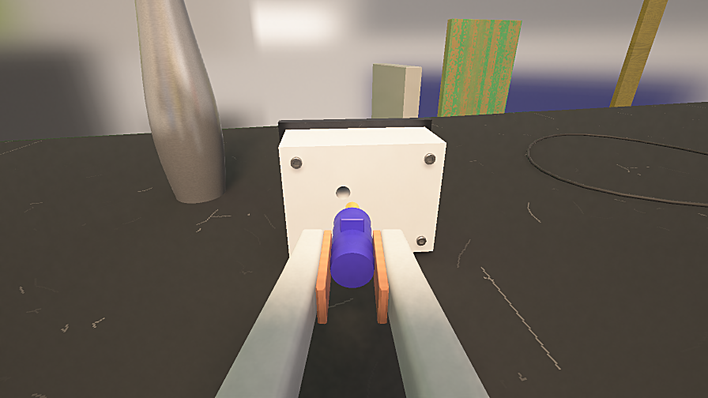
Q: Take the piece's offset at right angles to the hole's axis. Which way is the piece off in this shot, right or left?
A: It's off to the right.

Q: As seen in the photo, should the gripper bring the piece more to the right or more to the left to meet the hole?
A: It should bring it more to the left.

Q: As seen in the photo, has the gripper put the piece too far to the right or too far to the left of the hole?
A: It has put it too far to the right.

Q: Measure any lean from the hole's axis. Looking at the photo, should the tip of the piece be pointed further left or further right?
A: It should be pointed further left.

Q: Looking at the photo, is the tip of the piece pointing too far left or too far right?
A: It's pointing too far right.

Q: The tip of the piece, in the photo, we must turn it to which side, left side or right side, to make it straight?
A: left

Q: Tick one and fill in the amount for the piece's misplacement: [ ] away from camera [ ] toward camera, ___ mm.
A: Away from camera, 1.4 mm
